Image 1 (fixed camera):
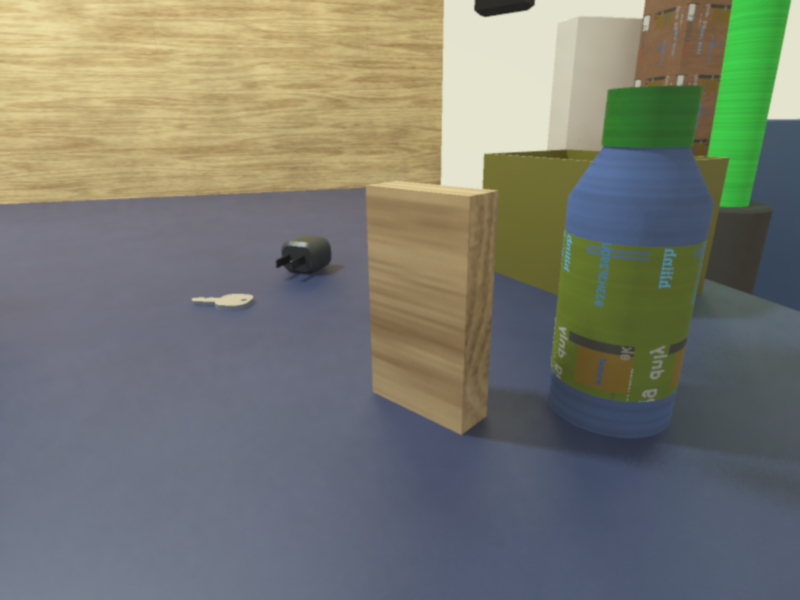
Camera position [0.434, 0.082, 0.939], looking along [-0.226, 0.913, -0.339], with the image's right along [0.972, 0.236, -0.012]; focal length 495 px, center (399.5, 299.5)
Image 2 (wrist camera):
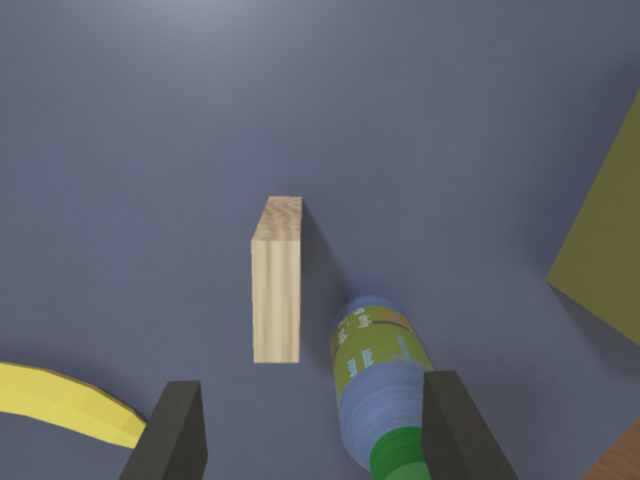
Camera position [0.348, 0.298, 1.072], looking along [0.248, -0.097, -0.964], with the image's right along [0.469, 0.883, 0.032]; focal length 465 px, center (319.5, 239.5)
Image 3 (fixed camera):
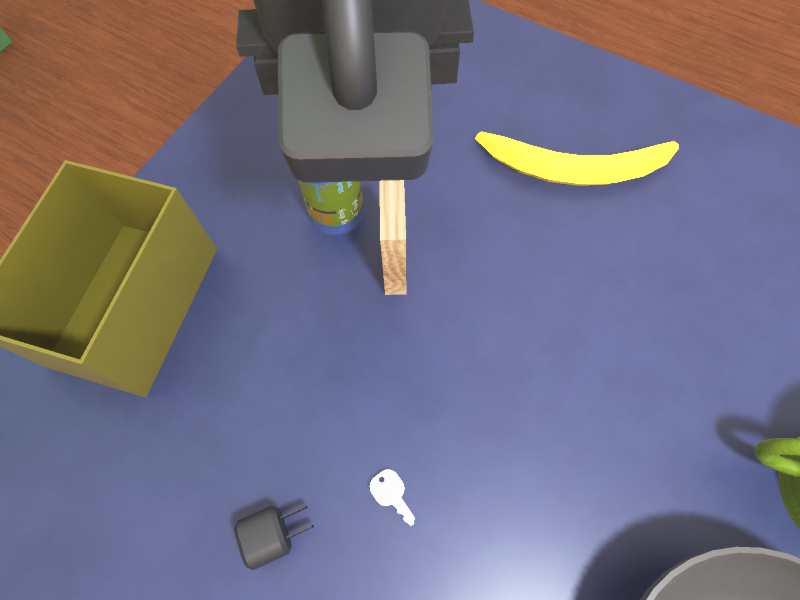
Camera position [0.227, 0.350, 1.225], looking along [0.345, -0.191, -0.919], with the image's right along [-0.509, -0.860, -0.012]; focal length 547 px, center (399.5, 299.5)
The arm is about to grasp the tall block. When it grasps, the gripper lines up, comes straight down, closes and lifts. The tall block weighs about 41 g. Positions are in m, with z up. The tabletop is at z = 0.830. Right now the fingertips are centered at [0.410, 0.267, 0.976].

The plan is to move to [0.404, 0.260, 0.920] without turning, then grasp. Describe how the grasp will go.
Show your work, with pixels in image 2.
Open fingertips: [212, 310] and [356, 305]
Their height above the table: 0.090 m
Way in: clear.
Between the pads: nothing. They close 0.002 m short of it.
Answer: The fingers miss it, and close on air.

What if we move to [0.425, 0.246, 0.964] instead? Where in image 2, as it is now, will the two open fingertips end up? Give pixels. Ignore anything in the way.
[180, 460] and [365, 452]

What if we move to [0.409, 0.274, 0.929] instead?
[252, 316] and [405, 310]

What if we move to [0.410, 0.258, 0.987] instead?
[161, 463] and [396, 453]

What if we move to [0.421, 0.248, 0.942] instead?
[196, 399] and [356, 392]

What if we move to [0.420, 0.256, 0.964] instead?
[201, 431] and [390, 423]

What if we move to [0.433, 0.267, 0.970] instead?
[257, 468] and [451, 460]
